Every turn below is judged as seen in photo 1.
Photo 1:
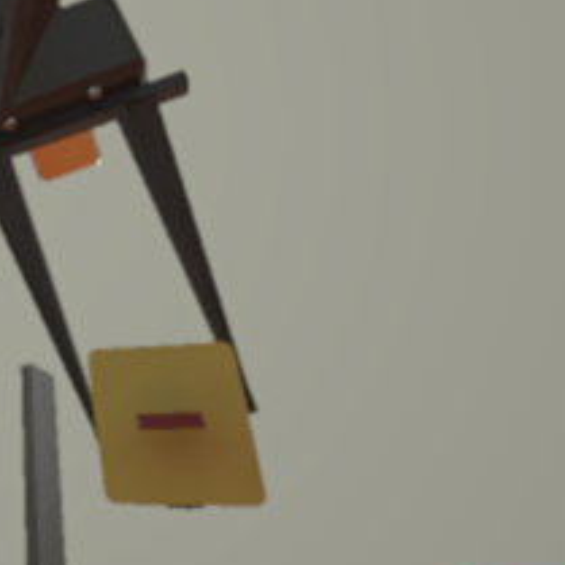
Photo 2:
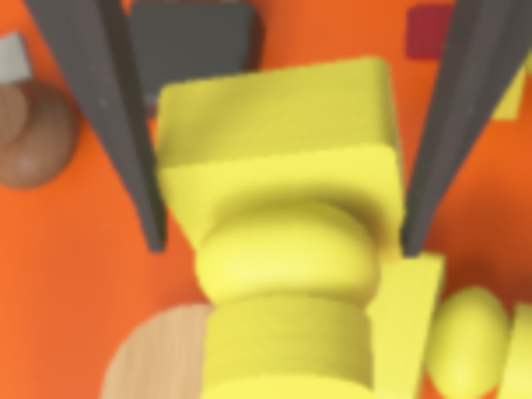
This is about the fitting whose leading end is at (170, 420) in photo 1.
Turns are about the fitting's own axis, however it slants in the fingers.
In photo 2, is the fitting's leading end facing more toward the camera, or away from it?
away

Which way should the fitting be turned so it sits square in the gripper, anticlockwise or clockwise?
anticlockwise
